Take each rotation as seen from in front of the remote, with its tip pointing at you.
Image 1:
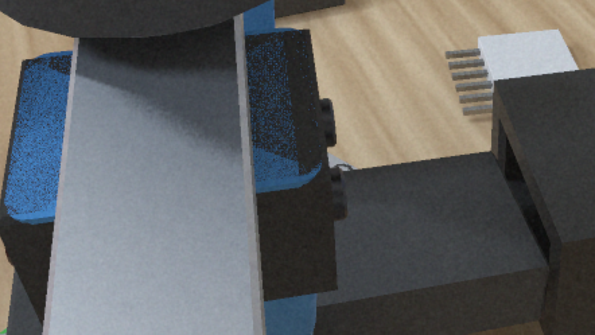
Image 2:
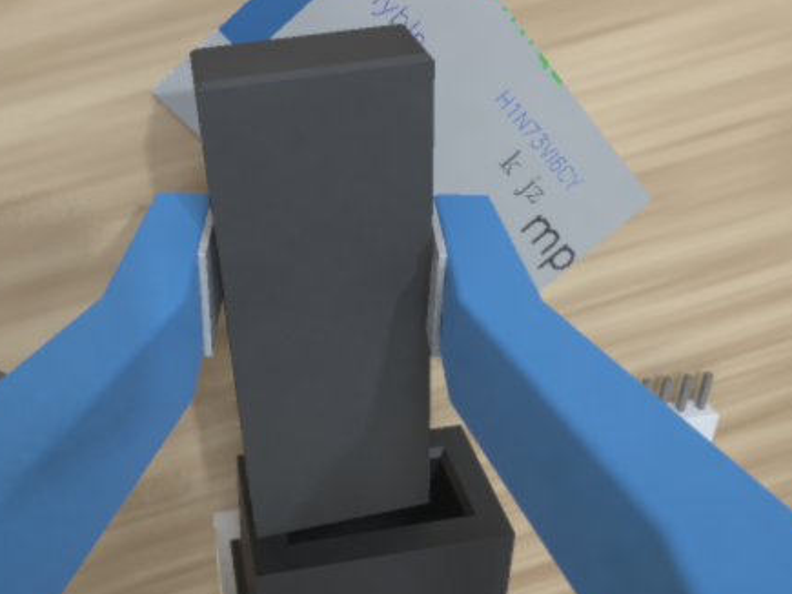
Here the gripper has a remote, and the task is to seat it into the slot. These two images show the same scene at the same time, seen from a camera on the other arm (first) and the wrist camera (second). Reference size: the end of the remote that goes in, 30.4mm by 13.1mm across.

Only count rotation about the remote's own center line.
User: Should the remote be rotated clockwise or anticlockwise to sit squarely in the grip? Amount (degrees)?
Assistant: anticlockwise, 12 degrees

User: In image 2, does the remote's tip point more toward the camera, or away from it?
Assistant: away
